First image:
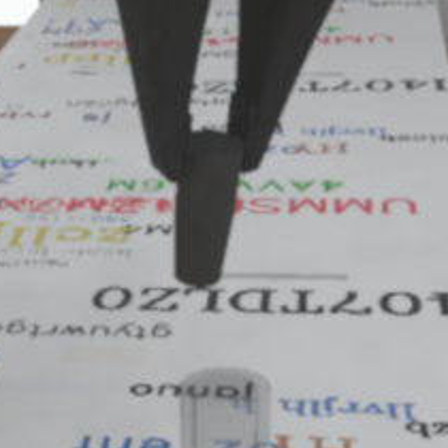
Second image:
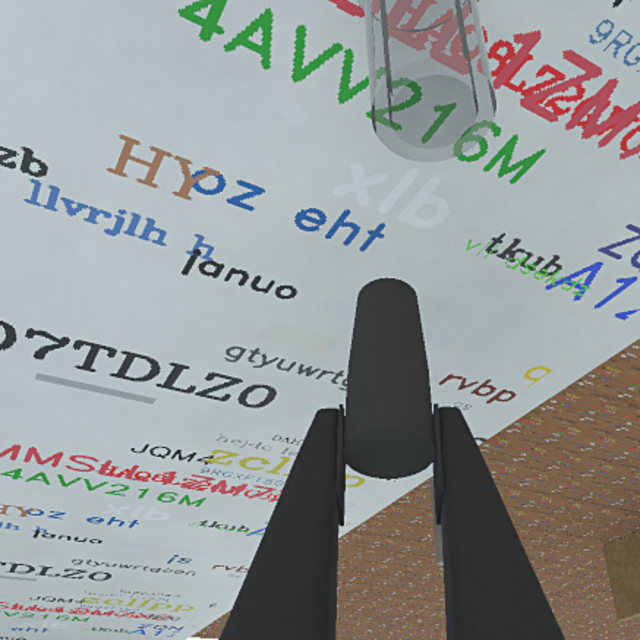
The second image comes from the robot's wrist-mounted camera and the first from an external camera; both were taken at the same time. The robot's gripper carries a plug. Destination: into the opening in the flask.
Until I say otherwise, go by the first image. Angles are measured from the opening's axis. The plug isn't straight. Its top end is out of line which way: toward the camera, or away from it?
toward

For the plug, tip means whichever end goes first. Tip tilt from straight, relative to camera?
6° away from the camera.

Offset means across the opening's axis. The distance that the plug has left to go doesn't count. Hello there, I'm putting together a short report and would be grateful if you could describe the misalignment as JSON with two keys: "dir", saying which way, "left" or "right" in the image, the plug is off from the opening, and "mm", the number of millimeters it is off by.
{"dir": "left", "mm": 6}

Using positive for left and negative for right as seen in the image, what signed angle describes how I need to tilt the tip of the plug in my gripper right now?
-6°

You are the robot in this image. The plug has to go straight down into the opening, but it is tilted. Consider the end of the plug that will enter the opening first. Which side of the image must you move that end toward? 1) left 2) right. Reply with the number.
2

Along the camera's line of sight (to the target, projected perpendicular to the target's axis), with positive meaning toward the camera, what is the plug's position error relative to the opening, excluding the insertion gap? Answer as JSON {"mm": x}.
{"mm": -30}

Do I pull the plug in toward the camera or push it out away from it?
Pull it in toward the camera, 30 mm.
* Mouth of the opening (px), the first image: (225, 386)
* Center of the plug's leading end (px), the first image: (197, 276)
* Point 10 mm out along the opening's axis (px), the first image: (225, 345)
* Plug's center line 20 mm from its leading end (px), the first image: (205, 197)
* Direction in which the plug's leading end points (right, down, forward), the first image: [-0.03, 0.83, 0.56]
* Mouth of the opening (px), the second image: (433, 113)
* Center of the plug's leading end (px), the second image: (387, 300)
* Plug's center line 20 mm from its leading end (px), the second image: (388, 386)
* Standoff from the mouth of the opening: 13 mm
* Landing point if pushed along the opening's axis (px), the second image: (383, 243)
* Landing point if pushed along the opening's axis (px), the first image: (197, 328)
